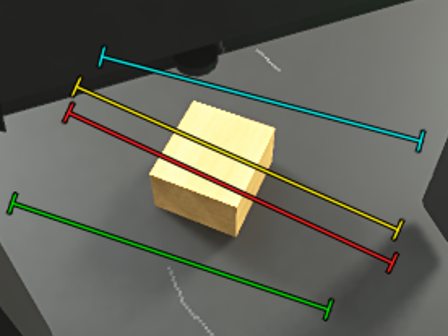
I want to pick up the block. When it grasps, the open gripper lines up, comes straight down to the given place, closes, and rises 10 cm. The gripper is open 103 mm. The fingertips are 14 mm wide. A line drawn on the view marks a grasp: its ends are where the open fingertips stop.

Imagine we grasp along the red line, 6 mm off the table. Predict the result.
It's held firmly, and lifts cleanly.
